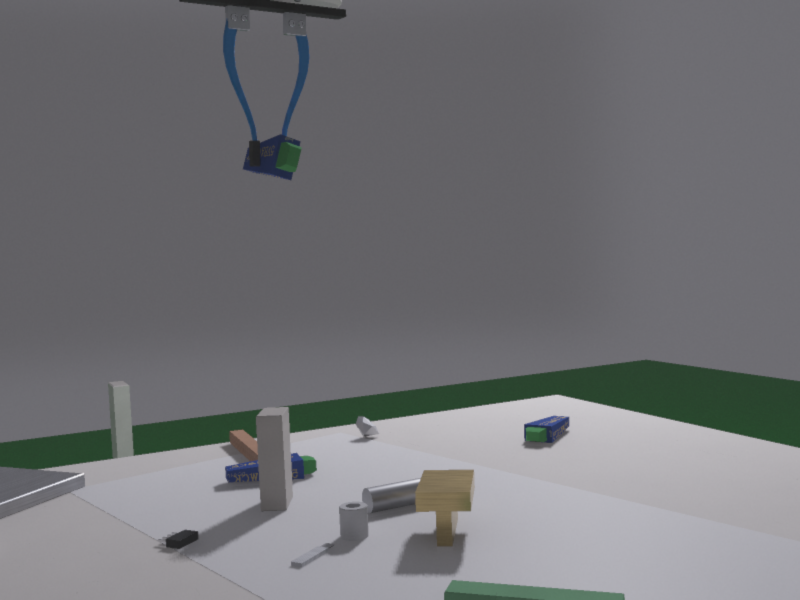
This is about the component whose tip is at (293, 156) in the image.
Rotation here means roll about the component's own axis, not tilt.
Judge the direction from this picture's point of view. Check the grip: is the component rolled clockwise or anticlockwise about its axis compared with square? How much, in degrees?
Clockwise, 16 degrees
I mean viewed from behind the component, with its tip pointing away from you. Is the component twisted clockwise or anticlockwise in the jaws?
Anticlockwise
